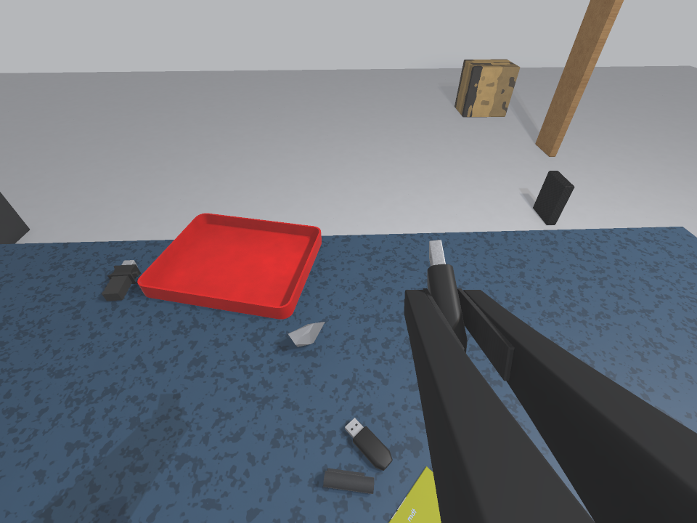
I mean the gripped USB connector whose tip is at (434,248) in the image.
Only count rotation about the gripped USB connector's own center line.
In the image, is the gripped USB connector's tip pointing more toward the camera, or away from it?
away

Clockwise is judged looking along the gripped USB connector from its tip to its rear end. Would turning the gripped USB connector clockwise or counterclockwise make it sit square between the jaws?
counterclockwise

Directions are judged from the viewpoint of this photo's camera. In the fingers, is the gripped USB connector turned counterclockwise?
yes

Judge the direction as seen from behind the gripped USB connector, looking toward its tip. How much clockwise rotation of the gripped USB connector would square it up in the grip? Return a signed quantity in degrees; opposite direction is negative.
11
